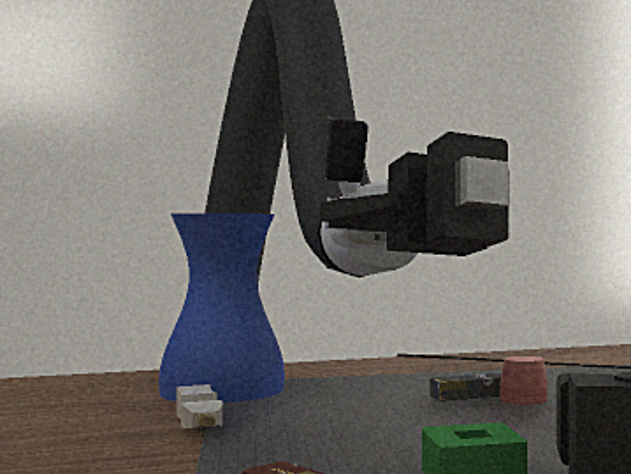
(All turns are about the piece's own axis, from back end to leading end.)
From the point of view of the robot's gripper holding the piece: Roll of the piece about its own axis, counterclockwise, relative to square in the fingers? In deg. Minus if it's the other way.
0
